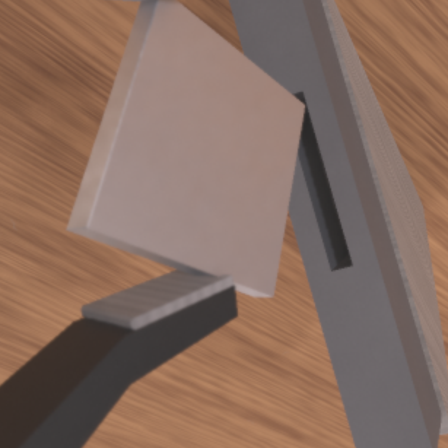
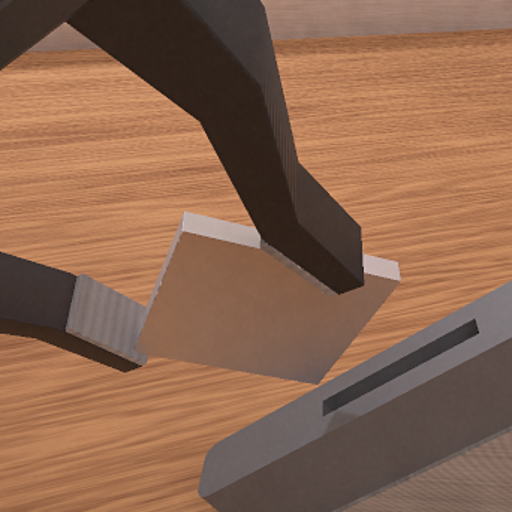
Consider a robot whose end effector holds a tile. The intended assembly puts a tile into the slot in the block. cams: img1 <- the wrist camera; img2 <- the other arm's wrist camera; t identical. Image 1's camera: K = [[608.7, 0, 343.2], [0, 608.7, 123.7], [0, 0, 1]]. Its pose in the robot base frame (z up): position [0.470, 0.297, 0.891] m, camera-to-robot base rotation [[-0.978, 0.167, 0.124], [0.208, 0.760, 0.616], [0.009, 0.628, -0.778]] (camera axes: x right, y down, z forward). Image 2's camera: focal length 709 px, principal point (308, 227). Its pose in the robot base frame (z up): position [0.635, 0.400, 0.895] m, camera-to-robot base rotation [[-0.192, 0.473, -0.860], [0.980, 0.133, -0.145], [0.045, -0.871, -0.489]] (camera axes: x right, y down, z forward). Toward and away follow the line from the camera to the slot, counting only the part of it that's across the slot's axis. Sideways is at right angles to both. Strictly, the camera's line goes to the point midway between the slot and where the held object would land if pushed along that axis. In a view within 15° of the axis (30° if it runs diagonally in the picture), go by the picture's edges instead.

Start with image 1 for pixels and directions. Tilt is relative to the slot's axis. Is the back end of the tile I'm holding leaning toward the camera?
No.

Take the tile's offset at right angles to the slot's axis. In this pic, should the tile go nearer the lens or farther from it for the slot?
Nearer

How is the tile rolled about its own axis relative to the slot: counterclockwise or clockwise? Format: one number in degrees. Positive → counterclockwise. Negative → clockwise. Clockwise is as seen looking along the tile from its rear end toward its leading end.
-13

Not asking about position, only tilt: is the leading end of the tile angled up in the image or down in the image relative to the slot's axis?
down

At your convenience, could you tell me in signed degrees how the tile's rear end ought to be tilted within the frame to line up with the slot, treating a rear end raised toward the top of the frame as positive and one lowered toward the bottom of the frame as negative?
-33°
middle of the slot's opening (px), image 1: (317, 180)
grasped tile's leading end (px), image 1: (281, 195)
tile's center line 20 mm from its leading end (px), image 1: (222, 160)
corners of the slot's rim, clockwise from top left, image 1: (281, 97), (302, 90), (353, 266), (331, 271)
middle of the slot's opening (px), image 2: (396, 369)
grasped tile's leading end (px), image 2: (355, 328)
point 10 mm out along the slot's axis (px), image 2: (373, 342)
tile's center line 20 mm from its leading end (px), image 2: (274, 312)
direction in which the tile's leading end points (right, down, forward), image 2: [0.92, 0.23, 0.31]
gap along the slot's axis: 18 mm
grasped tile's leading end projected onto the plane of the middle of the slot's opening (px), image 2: (398, 377)
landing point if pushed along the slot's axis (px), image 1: (304, 185)

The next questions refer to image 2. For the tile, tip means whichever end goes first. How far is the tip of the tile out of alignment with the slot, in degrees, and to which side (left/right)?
34 degrees, right

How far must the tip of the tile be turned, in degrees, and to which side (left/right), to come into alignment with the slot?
34 degrees, left

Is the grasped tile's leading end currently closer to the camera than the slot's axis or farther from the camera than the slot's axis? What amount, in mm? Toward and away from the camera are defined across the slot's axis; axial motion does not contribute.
3 mm closer

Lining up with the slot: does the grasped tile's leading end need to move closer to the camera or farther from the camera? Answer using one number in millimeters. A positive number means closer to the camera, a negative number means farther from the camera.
-3
